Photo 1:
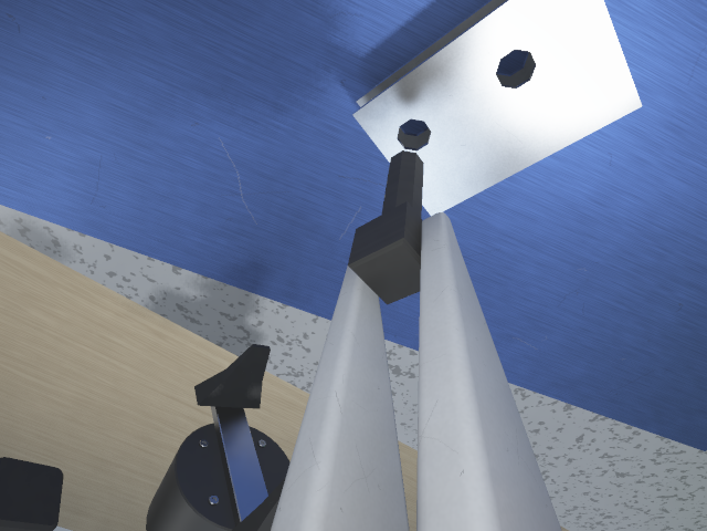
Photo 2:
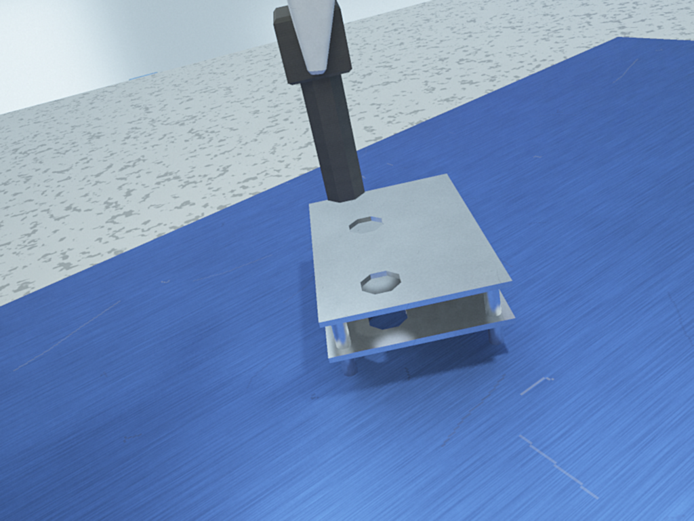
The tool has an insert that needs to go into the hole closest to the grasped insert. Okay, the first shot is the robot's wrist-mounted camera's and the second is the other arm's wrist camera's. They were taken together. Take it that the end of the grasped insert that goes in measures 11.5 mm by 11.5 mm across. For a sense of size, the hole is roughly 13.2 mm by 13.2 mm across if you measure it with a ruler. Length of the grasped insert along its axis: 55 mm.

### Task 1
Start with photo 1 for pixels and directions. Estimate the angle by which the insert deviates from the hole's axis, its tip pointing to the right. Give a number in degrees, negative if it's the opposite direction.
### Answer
2
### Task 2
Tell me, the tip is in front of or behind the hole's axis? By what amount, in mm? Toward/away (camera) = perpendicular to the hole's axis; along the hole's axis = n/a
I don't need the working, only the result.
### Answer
4.2 mm in front
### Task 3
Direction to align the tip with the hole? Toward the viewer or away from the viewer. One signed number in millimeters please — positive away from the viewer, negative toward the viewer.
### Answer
4.2
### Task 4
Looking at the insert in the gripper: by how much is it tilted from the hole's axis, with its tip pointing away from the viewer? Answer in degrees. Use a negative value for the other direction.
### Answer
-1
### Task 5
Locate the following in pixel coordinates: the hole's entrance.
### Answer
(414, 135)
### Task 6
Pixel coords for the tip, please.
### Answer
(406, 166)
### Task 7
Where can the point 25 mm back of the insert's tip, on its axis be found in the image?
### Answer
(401, 208)
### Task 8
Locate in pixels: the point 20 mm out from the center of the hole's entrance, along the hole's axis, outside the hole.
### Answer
(413, 158)
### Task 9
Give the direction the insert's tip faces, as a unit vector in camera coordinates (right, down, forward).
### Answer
[0.13, -0.67, 0.73]
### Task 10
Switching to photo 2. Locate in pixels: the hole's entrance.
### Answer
(380, 282)
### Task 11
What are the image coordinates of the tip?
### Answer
(345, 193)
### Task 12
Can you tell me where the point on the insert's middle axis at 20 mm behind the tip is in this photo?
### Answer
(332, 131)
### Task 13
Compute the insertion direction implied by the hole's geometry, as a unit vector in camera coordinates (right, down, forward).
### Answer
[0.20, 0.85, 0.49]
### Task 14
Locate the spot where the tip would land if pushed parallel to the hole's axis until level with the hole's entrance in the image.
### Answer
(365, 285)
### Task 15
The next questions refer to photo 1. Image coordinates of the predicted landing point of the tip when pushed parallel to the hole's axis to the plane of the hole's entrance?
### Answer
(407, 125)
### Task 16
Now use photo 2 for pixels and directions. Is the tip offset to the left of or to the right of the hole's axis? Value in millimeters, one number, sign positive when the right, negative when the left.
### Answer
-5.0
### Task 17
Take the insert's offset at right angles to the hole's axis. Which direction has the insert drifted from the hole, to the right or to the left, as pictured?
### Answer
It has drifted to the left.
